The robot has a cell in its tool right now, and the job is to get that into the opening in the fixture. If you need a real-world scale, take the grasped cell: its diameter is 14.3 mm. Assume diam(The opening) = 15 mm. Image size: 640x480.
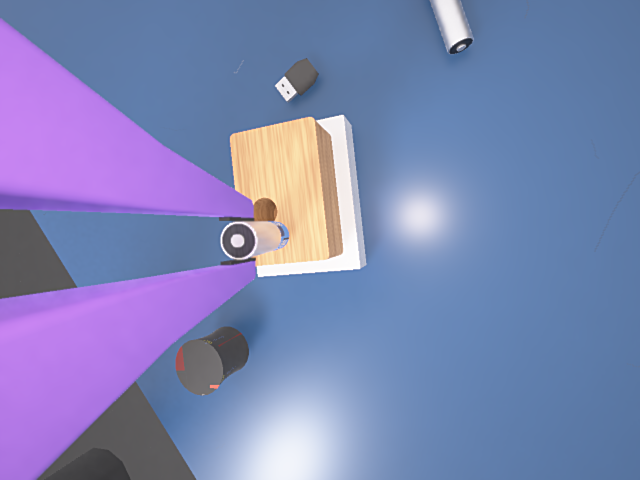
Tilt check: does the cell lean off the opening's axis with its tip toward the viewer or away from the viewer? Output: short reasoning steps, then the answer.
If it were straight, the cell would be seen about 25° from end-on
It's seen about 16° from end-on
Its tail end leans 25 - 16 = 9° toward the viewer, so its tip points away from the viewer
Answer: away

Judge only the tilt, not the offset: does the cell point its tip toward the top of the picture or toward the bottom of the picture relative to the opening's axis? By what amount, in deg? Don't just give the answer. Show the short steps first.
Tip at (275, 235)
50 mm back along its center line: (238, 240)
If it were straight, that would be at (218, 238)
The difference has a component of 1.6 px toward the bottom of the picture
At about 2.7 px/mm, that's 1.6 / 2.7 = 0.6 mm
Its tail end leans asin(0.6 / 50) = 1° that way, so its tip points toward the top of the picture
Answer: 1° up

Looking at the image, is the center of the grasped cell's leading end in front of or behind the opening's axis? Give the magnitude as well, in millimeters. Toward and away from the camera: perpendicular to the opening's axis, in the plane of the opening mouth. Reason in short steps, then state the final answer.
Tip at (275, 235), opening at (264, 211)
Gap along the axis ≈ 2.4 mm
Pushed straight in, it lands at (277, 235)
Its miss has a component of 14.1 px toward the viewer
Scale that way ≈ 1.74 px/mm
Offset = 14.1 / 1.74 = 8.1 mm
Answer: 8.1 mm in front

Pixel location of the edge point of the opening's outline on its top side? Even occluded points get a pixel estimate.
(264, 197)

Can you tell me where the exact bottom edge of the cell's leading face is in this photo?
(275, 249)

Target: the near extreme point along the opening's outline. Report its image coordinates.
(277, 212)

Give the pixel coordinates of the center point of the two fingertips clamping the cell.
(250, 239)

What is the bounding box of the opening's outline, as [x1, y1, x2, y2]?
[251, 197, 277, 226]

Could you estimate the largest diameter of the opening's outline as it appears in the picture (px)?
29

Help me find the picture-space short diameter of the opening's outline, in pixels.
26

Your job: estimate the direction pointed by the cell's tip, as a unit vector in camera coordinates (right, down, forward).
[0.13, -0.04, 0.99]
